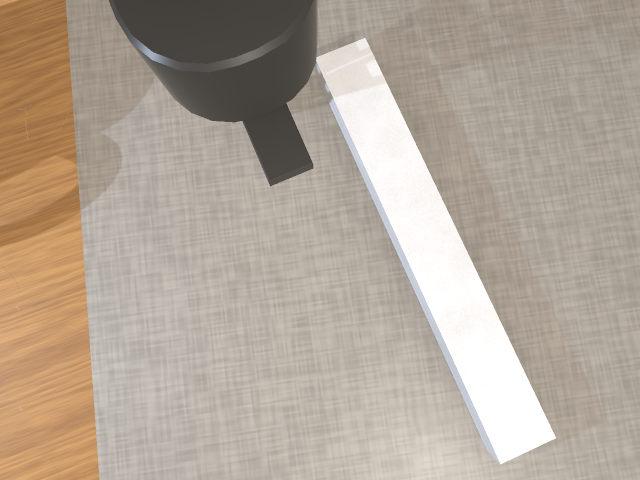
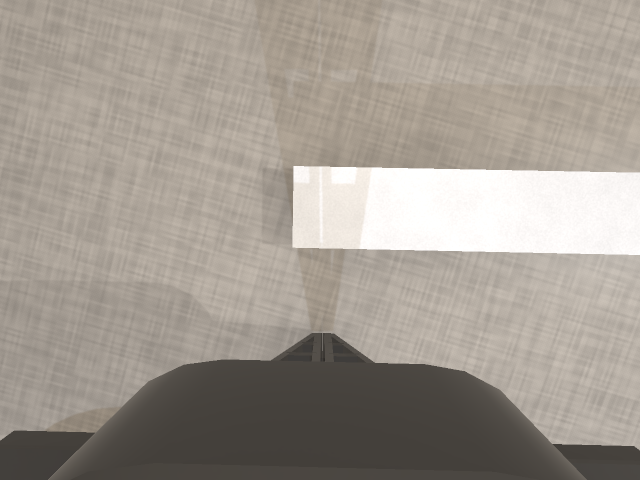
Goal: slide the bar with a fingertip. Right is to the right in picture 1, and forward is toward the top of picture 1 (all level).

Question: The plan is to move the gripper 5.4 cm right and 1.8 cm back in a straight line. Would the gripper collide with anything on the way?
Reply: Yes
